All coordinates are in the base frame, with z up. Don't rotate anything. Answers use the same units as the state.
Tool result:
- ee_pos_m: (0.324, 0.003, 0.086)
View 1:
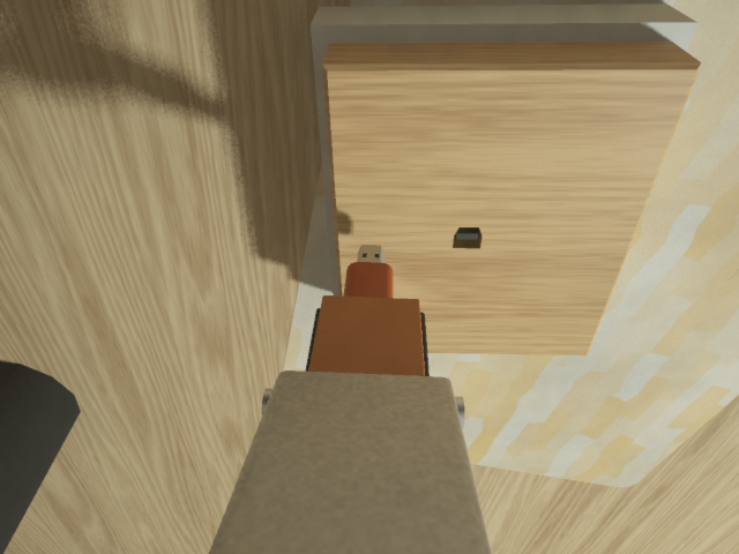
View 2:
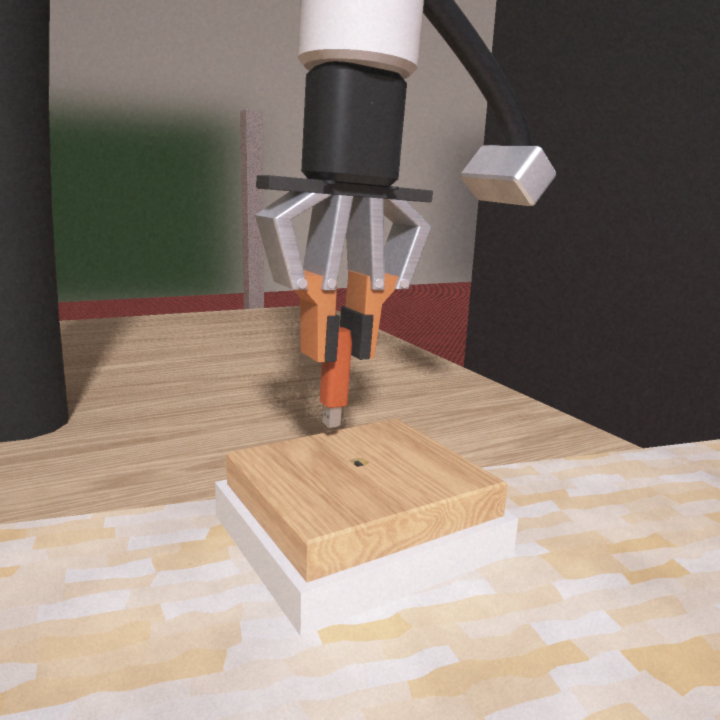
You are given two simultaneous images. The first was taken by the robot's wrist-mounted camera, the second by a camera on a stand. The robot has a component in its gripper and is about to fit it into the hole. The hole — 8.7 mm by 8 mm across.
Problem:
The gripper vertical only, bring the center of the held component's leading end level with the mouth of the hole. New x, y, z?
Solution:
(0.324, 0.003, 0.077)
